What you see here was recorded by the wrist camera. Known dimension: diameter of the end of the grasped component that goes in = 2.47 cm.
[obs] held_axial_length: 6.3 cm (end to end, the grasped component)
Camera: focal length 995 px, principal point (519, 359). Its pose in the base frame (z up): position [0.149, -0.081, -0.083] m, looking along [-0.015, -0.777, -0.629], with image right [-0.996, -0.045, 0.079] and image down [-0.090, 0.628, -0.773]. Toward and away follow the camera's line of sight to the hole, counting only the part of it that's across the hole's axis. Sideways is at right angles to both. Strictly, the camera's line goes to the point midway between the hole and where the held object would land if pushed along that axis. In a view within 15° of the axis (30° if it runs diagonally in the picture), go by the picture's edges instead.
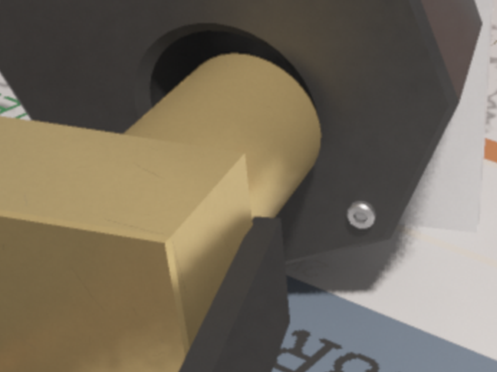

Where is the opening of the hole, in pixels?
(226, 114)
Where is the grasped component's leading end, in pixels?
(252, 123)
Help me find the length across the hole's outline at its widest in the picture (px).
173
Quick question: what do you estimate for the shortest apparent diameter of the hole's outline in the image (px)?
137
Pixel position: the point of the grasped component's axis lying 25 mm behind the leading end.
(189, 192)
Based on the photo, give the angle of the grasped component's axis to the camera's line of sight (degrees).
35
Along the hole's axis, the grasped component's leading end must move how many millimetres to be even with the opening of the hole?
2.5 mm
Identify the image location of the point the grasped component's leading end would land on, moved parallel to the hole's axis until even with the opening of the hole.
(256, 117)
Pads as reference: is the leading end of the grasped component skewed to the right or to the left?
right
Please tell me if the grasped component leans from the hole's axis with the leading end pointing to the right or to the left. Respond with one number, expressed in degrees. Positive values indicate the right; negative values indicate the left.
5
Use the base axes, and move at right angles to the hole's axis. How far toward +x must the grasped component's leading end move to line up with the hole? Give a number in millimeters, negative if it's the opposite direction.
5.2
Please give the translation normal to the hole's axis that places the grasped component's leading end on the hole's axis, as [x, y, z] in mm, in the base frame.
[5.2, -0.2, -0.1]
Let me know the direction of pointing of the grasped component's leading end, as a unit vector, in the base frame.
[-0.13, -0.99, -0.01]
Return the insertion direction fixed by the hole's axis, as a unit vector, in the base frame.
[-0.03, -1.00, 0.00]
